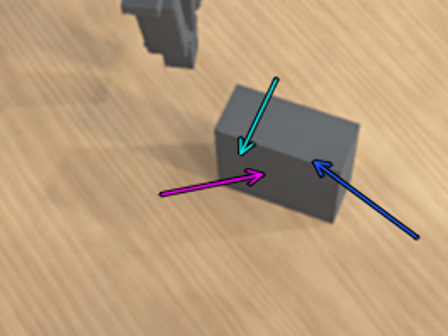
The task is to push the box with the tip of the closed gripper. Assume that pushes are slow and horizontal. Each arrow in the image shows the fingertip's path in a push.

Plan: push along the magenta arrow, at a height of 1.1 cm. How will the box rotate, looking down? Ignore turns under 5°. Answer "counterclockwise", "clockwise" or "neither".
clockwise
